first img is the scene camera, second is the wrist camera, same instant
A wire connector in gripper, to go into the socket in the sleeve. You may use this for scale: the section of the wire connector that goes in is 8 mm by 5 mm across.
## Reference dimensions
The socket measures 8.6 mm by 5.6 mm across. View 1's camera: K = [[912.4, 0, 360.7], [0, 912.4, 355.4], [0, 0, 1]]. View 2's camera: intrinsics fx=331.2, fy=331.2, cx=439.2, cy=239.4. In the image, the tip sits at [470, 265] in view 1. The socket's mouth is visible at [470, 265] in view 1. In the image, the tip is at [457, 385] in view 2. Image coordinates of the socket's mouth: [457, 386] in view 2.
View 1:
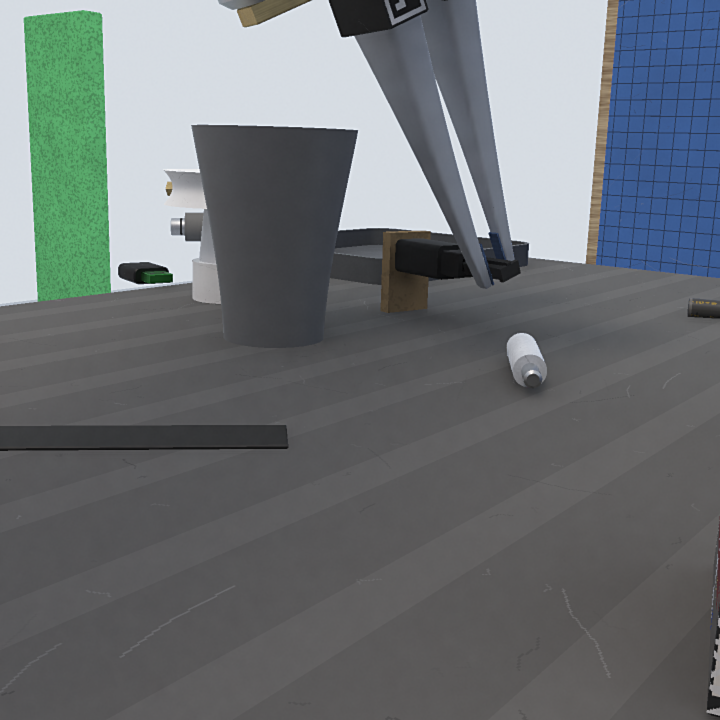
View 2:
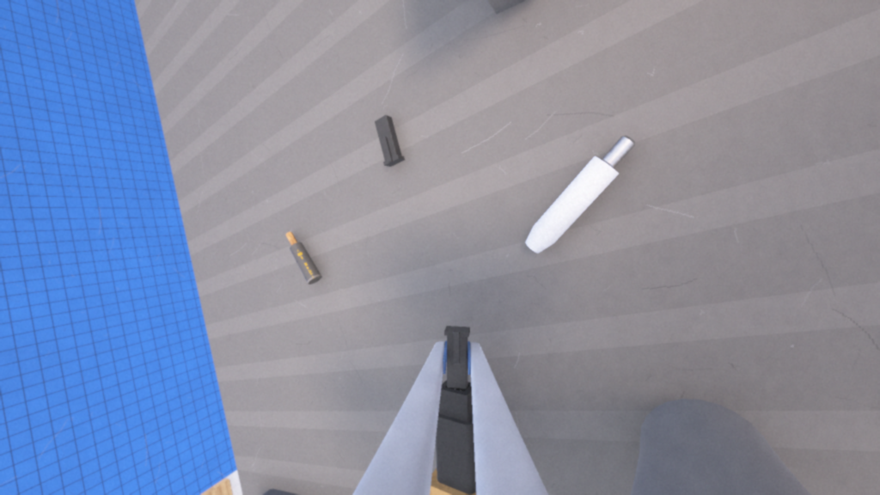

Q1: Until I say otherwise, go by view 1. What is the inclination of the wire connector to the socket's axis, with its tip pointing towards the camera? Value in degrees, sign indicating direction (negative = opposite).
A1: -3
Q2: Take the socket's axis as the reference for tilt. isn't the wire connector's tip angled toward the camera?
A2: no
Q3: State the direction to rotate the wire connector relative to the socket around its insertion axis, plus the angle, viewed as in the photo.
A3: clockwise, 19°
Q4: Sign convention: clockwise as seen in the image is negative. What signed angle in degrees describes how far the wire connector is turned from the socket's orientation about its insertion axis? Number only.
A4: 19
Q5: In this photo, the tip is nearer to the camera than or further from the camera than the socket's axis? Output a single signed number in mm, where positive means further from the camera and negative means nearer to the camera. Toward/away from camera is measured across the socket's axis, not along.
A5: 0.0
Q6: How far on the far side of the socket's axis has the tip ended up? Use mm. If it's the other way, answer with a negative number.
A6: 0.0
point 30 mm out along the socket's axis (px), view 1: [524, 274]
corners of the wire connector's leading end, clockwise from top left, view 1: [462, 263], [476, 255], [479, 267], [464, 274]
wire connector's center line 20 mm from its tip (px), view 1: [504, 270]
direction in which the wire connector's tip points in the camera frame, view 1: [-0.56, -0.18, 0.81]
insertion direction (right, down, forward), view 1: [-0.60, -0.20, 0.77]
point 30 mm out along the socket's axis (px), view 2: [454, 312]
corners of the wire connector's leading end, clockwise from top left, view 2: [448, 381], [467, 382], [466, 389], [446, 387]
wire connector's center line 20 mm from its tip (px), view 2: [457, 337]
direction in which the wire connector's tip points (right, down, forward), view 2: [0.01, 0.99, 0.10]
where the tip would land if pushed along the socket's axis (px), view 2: [457, 386]
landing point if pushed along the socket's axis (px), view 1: [470, 264]
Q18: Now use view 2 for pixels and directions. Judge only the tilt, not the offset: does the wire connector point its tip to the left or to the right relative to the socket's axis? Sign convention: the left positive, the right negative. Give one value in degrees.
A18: 2
